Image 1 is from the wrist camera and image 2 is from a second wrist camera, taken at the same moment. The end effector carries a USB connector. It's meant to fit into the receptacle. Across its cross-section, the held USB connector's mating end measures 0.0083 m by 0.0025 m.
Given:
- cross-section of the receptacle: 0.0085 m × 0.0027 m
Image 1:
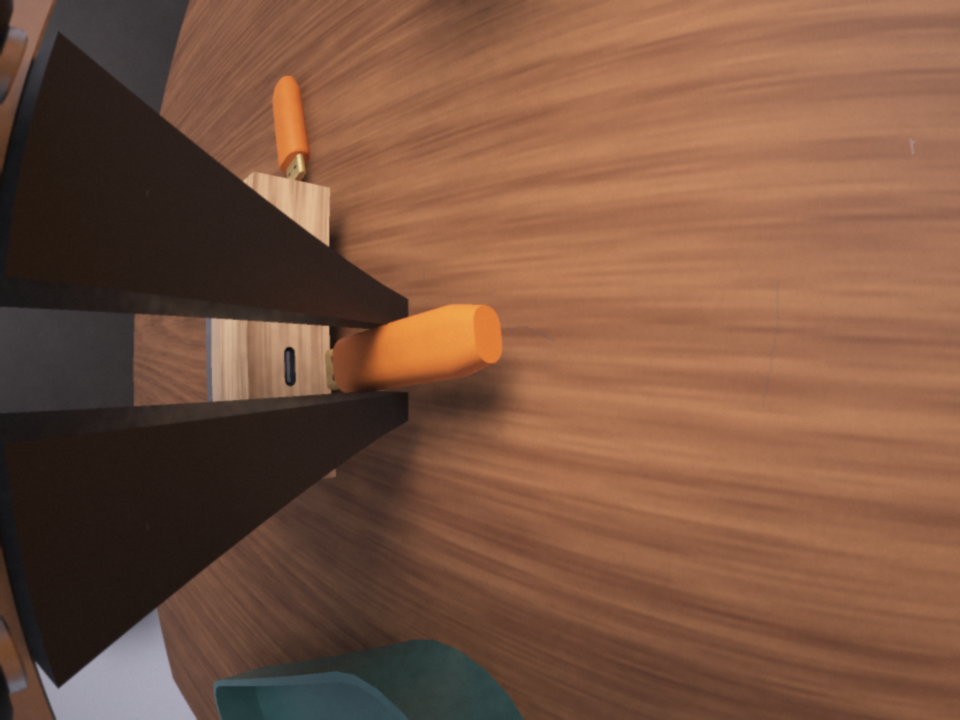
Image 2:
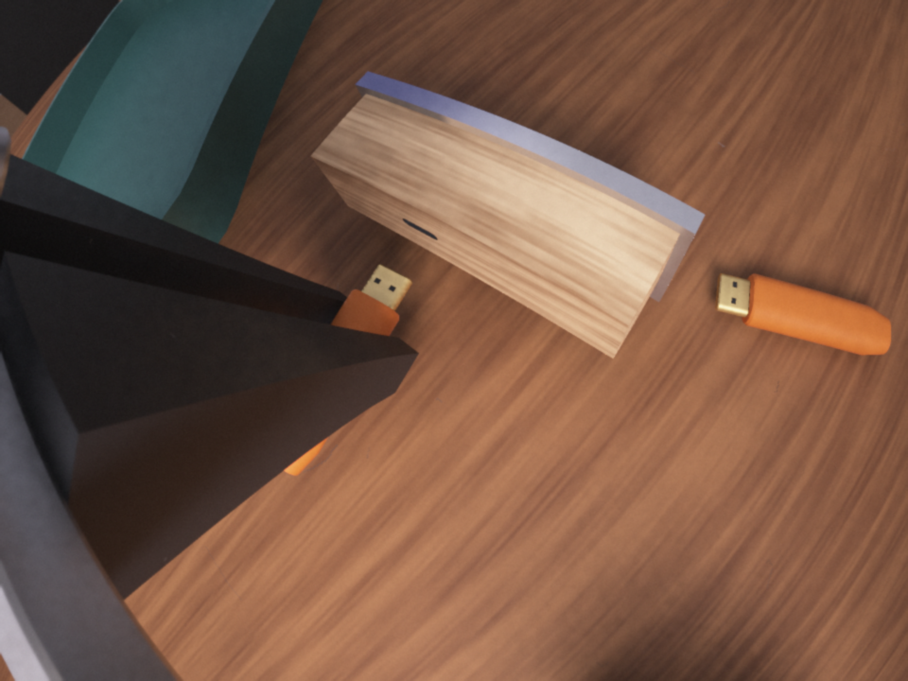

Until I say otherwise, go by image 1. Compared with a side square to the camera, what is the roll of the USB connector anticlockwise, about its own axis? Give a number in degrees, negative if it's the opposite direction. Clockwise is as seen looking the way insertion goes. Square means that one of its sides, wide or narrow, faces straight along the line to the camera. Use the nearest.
-10

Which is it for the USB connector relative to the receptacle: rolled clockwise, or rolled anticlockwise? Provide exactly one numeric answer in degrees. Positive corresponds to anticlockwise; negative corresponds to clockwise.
0

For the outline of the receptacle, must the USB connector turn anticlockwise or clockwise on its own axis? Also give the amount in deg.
0 degrees

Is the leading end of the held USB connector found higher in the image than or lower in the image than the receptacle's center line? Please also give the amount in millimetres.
Lower, 2 mm

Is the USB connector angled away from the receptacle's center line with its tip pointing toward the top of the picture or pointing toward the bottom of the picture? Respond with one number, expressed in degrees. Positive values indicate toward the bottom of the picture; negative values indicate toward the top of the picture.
4

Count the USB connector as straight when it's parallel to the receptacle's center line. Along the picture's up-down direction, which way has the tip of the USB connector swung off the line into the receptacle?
Downward

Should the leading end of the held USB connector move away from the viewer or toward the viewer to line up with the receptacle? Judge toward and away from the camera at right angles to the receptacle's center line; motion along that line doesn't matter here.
Toward

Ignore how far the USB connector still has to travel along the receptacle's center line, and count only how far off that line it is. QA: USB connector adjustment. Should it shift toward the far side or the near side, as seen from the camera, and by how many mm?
Near side, 5 mm
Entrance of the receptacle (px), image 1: [289, 366]
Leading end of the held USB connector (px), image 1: [330, 370]
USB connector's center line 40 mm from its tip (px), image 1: [469, 338]
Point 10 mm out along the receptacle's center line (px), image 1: [312, 363]
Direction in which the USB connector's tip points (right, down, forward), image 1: [-0.73, 0.13, 0.67]
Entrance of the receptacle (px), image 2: [419, 229]
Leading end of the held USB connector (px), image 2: [395, 273]
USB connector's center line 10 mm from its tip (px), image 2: [368, 315]
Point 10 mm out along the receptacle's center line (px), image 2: [388, 270]
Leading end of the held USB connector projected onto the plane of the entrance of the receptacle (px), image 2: [421, 238]
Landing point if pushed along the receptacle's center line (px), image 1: [310, 371]
